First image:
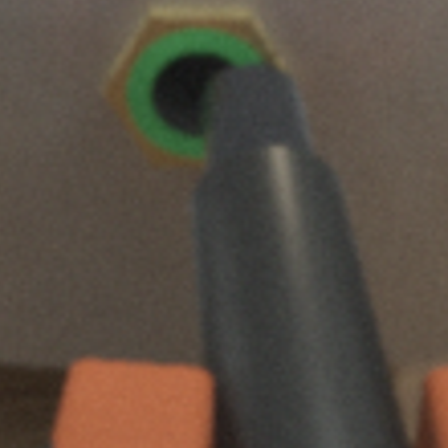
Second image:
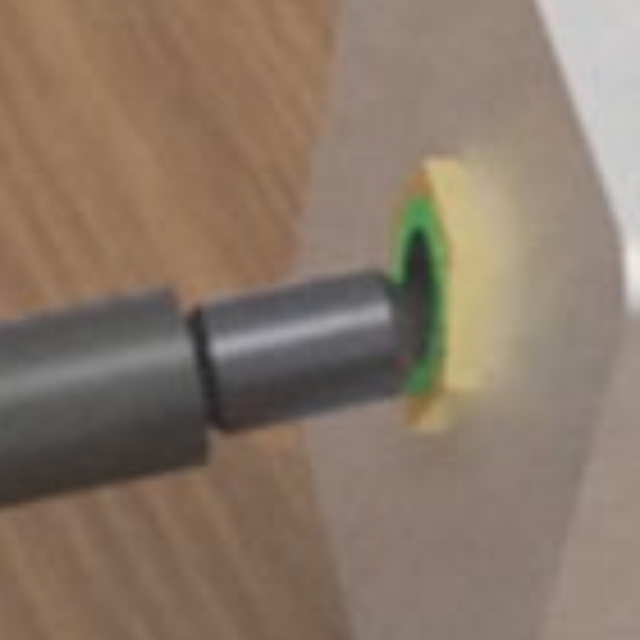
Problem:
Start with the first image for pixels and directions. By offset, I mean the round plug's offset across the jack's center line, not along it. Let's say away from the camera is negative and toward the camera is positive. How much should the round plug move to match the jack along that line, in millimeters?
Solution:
-0.8 mm

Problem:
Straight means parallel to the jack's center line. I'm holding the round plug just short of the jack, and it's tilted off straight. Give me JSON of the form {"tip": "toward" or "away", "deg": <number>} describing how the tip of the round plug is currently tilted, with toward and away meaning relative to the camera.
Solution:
{"tip": "toward", "deg": 13}

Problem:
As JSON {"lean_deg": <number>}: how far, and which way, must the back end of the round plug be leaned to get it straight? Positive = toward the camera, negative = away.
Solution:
{"lean_deg": 13}

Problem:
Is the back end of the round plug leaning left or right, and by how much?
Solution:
Right, 2°

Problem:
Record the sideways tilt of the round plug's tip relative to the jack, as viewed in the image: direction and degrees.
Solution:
Left, 2°

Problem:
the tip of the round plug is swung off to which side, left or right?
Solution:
left

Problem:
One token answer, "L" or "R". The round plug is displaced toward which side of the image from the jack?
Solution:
R

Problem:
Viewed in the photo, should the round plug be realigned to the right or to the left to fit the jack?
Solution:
Left
